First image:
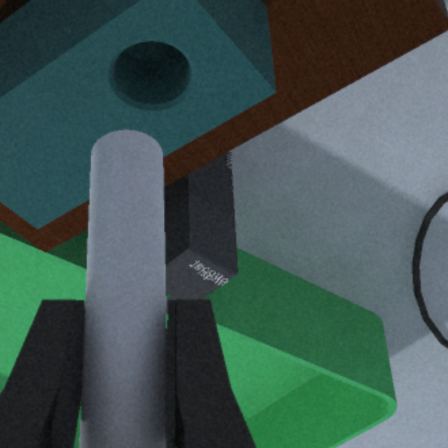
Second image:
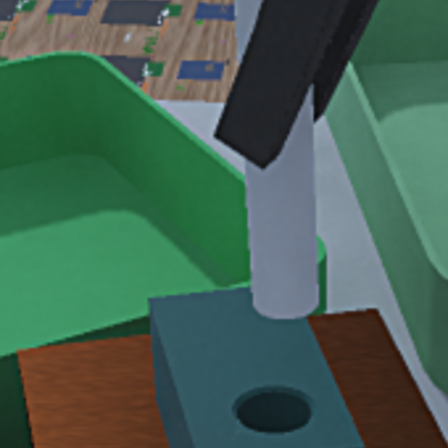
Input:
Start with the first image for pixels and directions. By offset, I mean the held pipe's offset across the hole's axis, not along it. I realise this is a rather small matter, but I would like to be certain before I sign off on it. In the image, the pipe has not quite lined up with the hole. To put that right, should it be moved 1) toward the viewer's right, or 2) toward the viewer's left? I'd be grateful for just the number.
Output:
1
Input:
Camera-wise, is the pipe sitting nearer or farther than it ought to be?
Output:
nearer
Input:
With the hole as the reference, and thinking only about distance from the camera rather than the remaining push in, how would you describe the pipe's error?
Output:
Closer to the camera than the target
